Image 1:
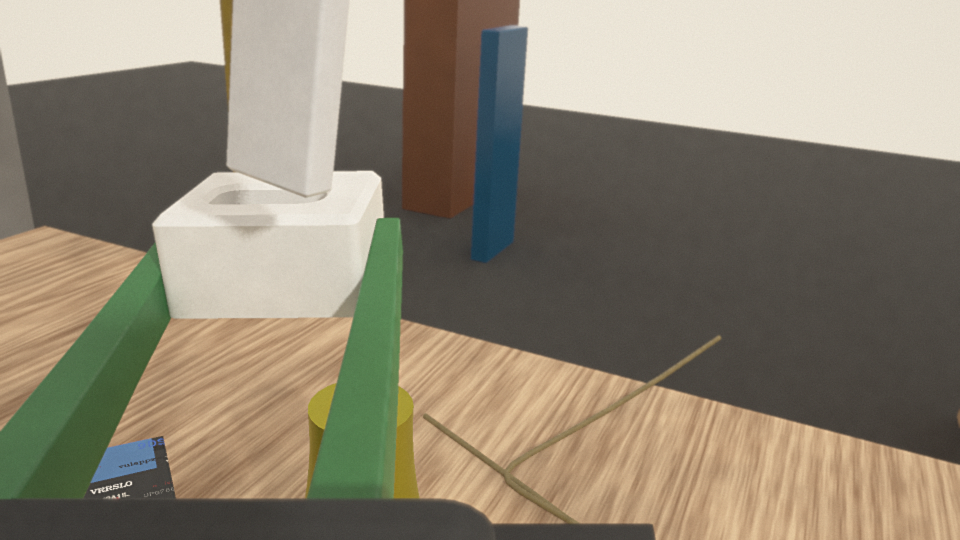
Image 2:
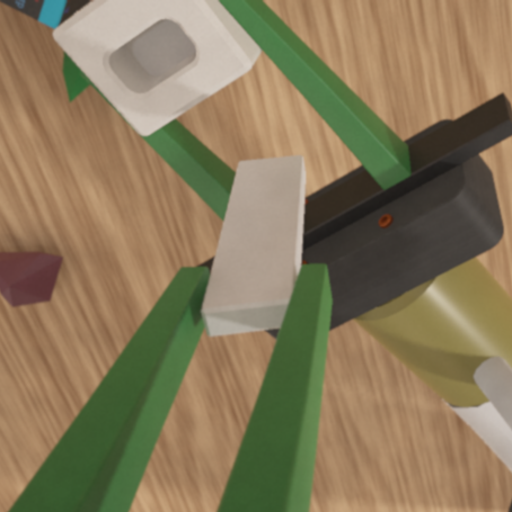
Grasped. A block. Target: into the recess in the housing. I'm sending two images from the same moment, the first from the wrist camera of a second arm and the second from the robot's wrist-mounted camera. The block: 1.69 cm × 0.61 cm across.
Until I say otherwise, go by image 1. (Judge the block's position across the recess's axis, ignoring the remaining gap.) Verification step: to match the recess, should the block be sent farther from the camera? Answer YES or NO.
YES
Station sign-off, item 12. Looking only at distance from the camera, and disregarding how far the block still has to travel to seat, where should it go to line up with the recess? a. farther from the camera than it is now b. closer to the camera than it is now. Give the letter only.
a
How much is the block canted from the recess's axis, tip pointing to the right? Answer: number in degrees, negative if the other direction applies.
-10
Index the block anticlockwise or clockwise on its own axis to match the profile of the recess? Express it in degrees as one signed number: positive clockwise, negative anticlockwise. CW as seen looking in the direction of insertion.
-28
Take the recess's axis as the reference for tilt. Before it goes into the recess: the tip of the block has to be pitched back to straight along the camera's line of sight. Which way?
Toward the lens
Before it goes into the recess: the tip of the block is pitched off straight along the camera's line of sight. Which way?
Away from the lens
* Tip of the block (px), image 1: [278, 181]
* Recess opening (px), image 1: [268, 193]
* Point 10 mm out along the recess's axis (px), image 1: [262, 146]
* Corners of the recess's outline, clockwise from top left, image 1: [201, 202], [222, 185], [330, 184], [317, 201]
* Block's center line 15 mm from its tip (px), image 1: [284, 85]
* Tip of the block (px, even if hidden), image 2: [272, 168]
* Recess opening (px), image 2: [151, 58]
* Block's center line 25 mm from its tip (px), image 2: [267, 204]
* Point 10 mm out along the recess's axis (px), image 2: [138, 72]
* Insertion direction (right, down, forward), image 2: [0.00, -0.58, 0.82]
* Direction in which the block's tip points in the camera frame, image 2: [-0.15, -0.49, 0.86]
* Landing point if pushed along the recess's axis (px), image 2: [282, 147]
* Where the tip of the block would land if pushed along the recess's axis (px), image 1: [287, 259]
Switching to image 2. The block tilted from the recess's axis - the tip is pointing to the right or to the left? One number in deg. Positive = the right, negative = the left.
-9
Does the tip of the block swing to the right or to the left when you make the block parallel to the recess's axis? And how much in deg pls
Right, 9 deg
